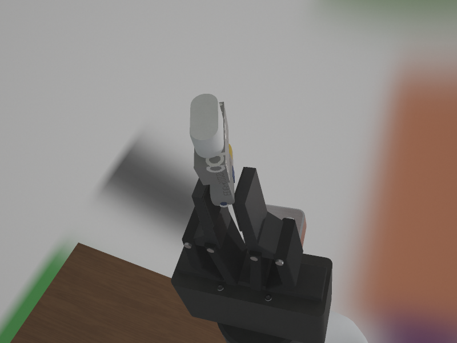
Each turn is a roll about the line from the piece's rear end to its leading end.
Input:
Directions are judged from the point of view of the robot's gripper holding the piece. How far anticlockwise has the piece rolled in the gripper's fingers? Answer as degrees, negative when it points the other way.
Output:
-17
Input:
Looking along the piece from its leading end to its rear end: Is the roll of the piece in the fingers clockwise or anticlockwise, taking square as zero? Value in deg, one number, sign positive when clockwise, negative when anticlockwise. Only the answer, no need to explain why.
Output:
-17
